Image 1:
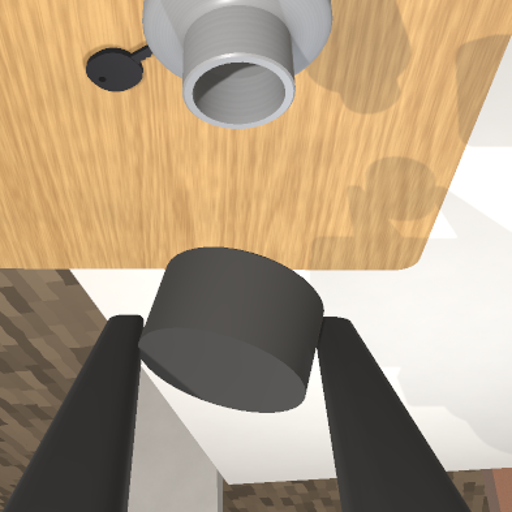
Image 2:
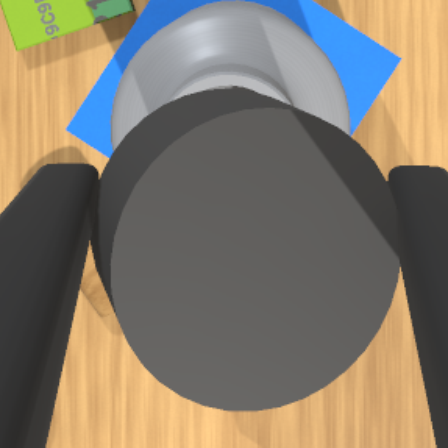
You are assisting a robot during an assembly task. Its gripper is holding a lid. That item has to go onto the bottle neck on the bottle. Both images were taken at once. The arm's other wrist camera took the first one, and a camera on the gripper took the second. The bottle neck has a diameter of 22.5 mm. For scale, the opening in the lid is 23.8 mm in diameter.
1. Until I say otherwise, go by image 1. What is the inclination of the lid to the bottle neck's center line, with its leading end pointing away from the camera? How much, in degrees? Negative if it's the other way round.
1.5
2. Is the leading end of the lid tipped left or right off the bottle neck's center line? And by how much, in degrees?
15.9° right
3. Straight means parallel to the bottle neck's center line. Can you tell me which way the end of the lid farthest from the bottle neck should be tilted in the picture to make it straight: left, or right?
Right
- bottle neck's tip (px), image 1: (238, 94)
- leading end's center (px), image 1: (243, 292)
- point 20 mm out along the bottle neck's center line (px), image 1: (240, 176)
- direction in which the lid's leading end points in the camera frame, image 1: [0.28, -0.75, 0.60]
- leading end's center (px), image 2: (221, 218)
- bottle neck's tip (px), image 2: (228, 147)
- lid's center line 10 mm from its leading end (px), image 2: (248, 245)
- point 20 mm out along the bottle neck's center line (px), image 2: (225, 175)
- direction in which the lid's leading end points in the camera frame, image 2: [-0.28, -0.01, 0.96]
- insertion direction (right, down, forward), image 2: [-0.01, 0.00, 1.00]
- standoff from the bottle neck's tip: 43.6 mm
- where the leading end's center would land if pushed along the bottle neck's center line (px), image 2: (228, 145)
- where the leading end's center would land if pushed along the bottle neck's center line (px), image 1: (238, 95)
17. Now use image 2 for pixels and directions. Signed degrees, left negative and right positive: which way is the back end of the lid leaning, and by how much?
+16.0°
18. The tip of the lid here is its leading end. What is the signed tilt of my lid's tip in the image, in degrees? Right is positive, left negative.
-16.0°
